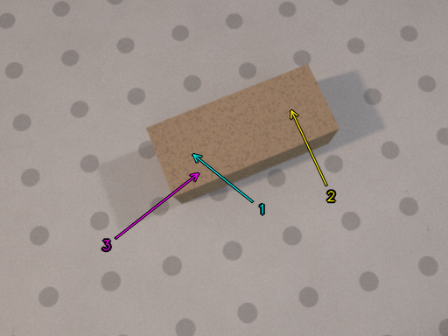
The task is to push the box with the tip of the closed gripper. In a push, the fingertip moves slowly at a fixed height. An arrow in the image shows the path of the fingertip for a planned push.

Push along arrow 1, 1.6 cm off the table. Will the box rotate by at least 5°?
Yes
